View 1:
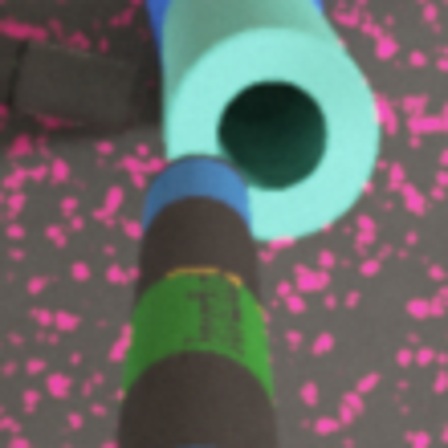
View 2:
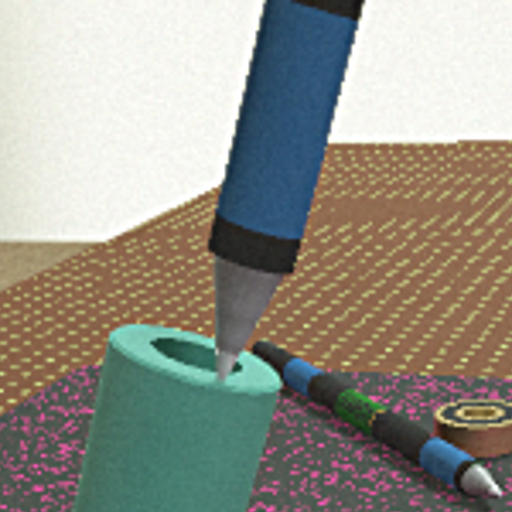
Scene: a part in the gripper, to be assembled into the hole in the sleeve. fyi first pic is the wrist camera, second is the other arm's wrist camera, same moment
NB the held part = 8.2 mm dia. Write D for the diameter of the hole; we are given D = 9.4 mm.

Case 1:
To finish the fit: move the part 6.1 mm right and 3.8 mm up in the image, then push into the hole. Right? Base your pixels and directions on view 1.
Yes. It's already straight, so go ahead.

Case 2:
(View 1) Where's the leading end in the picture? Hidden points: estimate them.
(198, 181)

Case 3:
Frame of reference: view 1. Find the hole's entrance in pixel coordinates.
(272, 135)

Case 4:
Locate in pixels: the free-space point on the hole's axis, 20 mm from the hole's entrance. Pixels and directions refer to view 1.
(283, 174)

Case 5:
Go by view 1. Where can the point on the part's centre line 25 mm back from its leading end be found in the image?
(198, 234)

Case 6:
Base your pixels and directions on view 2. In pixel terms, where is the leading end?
(221, 378)

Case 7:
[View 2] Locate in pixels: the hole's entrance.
(197, 355)

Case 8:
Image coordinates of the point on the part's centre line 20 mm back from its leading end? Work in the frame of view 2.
(276, 156)

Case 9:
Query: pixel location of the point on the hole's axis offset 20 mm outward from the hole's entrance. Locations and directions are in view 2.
(249, 140)

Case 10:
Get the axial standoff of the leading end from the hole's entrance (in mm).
0.2 mm

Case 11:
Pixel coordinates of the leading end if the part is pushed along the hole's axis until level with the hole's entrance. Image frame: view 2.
(220, 380)

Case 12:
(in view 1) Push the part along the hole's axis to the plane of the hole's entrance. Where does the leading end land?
(198, 181)
